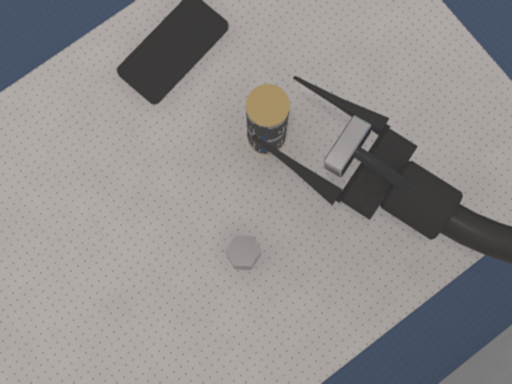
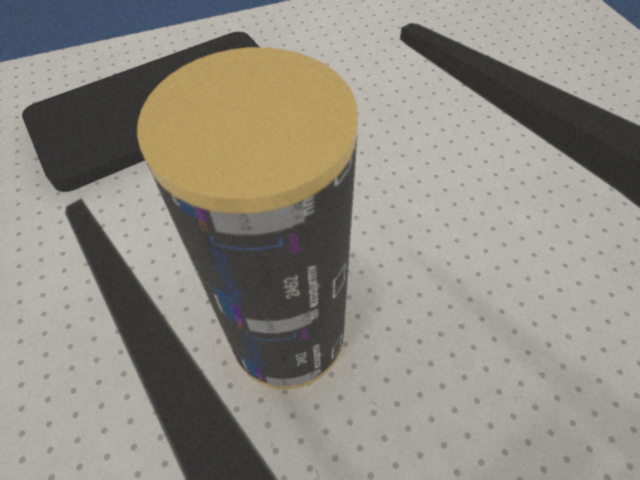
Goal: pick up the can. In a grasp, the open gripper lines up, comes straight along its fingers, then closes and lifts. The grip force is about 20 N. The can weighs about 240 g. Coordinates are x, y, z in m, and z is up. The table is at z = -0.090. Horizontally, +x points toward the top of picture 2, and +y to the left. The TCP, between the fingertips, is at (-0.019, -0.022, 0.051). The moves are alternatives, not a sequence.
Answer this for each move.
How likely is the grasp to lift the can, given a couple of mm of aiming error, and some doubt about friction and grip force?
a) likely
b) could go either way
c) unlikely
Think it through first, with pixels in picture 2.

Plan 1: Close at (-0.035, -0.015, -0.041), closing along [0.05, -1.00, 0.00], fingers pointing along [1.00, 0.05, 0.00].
Open fingertips: (153, 342) and (387, 329)
Their height above the table: 0.049 m
Way in: clear.
The fingers overlap it by 0.005 m from their tips.
They only catch its edge, so the first finger pushes it aside.
Answer: c

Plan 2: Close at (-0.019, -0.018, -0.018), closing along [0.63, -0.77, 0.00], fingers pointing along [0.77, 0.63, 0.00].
Open fingertips: (164, 341) and (366, 203)
Their height above the table: 0.072 m
Way in: clear.
The fingers overlap it by 0.021 m from their tips.
Width at the pads: 0.051 m
Once gripped, the pads press on it about 10° from head-on.
Weight: about 240 g
Center of mass: (274, 259)
The pads can hold that.
Answer: a
